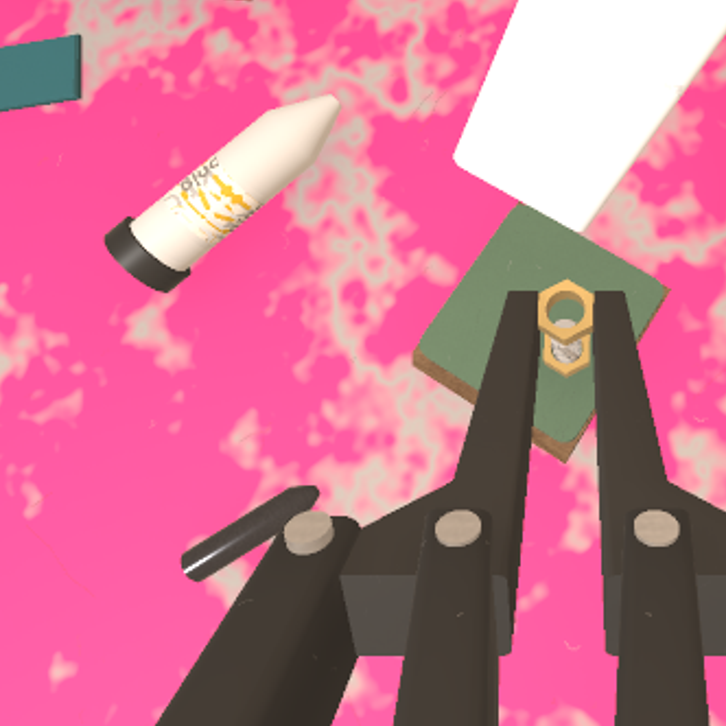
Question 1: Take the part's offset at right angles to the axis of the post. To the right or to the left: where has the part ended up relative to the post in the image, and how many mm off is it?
To the right, 0.8 mm

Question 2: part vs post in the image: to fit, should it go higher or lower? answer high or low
low

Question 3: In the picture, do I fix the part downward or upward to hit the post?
Fix it downward in the picture.

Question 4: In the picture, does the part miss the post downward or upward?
It misses upward in the picture.
